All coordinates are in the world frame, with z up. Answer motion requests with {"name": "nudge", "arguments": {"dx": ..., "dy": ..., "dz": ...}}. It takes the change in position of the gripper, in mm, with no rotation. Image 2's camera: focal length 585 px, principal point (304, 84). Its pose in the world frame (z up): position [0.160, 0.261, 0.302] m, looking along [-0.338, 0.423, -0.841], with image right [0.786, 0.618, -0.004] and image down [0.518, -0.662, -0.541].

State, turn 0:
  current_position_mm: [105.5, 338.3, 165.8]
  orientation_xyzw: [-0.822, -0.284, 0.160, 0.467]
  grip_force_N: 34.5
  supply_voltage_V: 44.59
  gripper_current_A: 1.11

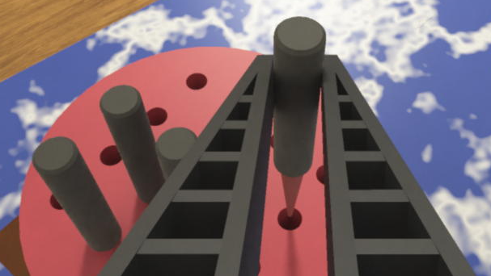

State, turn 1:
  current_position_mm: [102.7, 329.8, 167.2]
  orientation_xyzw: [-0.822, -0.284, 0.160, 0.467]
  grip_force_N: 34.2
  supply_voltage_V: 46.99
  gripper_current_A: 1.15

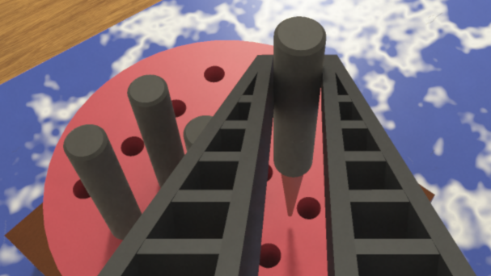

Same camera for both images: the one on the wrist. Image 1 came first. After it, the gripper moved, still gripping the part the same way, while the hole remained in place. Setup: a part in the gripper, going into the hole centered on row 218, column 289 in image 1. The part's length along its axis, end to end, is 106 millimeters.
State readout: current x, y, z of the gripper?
[102.7, 329.8, 167.2]
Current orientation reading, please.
[-0.822, -0.284, 0.160, 0.467]
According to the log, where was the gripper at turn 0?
[105.5, 338.3, 165.8]
